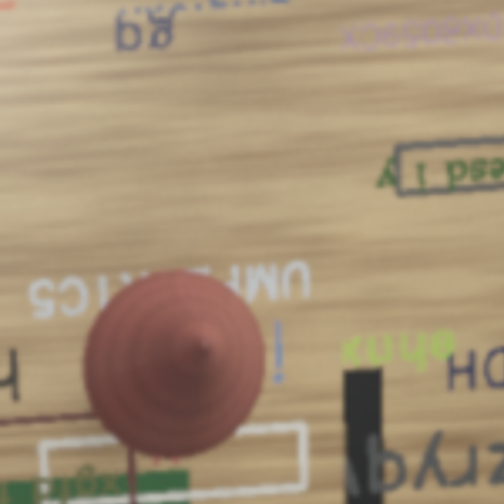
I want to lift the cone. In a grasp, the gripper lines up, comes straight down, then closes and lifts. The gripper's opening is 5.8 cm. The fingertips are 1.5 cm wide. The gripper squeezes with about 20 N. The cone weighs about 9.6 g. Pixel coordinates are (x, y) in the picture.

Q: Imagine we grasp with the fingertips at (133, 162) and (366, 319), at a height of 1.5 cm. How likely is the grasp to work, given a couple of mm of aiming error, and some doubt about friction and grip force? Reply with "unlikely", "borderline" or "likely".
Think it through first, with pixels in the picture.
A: Way in: clear.
Between the pads: nothing. They close 0.9 cm to the side of it.
Answer: unlikely
